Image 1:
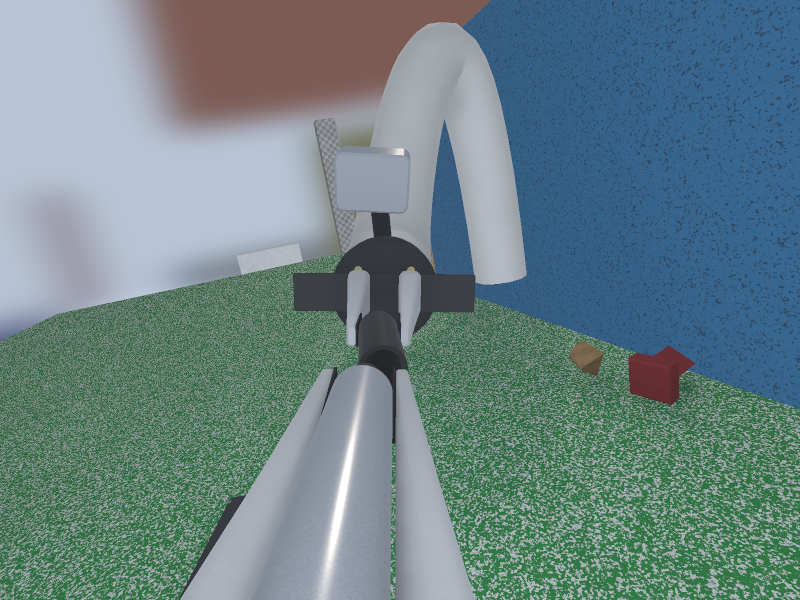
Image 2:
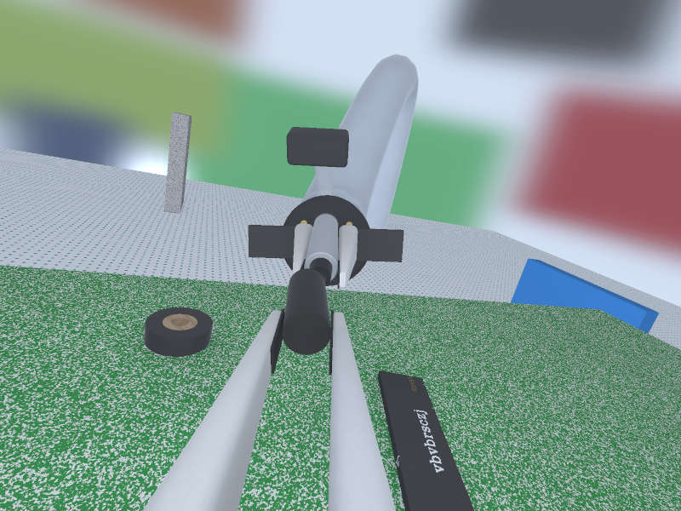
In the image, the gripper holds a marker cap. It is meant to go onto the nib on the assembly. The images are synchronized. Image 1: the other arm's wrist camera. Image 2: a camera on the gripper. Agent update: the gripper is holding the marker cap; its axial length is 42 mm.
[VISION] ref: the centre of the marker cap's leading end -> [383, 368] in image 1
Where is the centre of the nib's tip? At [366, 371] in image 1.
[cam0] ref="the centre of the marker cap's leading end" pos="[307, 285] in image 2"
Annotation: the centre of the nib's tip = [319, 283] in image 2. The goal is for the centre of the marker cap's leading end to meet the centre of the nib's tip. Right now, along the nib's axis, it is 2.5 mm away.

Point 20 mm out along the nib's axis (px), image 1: [370, 352]
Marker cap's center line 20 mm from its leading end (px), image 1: [380, 347]
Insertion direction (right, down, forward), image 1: [0.01, 0.18, -0.98]
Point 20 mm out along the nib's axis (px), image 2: [316, 304]
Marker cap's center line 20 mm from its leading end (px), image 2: [307, 304]
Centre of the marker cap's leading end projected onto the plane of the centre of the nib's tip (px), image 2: [307, 282]
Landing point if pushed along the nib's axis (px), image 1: [382, 371]
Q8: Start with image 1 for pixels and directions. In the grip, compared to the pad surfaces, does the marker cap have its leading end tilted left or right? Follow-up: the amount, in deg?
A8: 4.5° right
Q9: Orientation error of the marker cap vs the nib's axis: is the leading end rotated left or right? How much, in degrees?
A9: 4.9° right
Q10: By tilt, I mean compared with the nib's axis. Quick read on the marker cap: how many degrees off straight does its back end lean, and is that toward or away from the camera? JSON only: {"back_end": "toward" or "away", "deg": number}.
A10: {"back_end": "toward", "deg": 2.5}
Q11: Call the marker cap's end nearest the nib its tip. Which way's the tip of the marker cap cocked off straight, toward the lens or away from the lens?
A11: Away
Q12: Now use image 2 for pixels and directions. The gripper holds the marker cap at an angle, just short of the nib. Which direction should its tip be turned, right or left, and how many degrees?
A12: Right, 4.1 degrees
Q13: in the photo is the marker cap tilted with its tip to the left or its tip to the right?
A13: left
